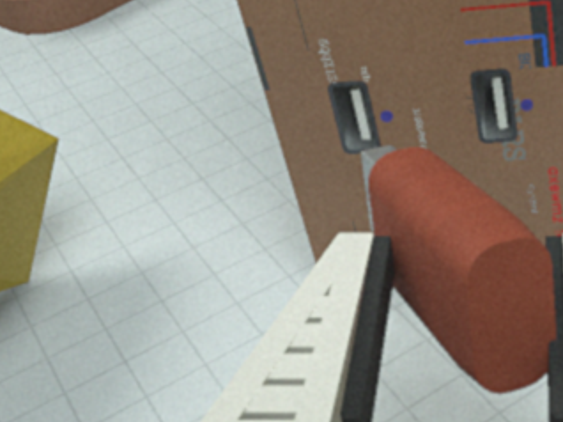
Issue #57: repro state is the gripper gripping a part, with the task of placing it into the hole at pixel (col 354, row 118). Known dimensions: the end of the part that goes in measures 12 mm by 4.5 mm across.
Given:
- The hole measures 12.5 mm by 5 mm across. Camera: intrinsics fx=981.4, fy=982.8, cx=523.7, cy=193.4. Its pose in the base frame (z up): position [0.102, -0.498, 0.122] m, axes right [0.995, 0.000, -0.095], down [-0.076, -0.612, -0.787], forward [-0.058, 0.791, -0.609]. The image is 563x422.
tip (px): [381, 187]
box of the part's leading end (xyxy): [360, 144, 400, 230]
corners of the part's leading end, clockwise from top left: [360, 150], [391, 144], [400, 223], [370, 230]
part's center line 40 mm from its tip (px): [497, 301]
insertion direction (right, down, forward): [0.00, -0.61, 0.79]
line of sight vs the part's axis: 25°
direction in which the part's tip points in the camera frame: [-0.43, -0.31, 0.85]
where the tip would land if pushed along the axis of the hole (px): [399, 92]
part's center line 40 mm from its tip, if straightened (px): [338, 413]

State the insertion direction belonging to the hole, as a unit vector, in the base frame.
[0.00, 1.00, 0.00]

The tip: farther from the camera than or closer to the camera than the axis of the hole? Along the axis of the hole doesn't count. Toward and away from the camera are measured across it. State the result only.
closer

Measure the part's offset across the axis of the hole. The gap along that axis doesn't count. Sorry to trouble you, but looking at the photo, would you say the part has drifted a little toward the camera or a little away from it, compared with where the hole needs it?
toward

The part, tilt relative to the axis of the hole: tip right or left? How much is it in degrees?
left, 20°

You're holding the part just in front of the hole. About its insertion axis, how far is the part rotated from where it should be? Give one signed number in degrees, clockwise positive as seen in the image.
+5°

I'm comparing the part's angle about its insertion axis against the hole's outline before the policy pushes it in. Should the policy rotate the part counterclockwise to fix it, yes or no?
Yes.

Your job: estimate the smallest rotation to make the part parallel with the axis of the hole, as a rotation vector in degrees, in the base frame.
[14, 0, -27]

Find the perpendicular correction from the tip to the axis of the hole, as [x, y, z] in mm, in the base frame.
[-8.0, 0.0, -4.1]

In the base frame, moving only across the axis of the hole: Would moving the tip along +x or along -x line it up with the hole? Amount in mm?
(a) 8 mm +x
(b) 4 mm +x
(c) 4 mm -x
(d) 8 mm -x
d

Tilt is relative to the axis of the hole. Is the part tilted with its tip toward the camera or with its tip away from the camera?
It's tilted 24° with its tip away from the camera.

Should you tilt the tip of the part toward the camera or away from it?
toward

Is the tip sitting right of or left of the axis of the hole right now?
right

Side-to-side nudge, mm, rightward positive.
-6 mm
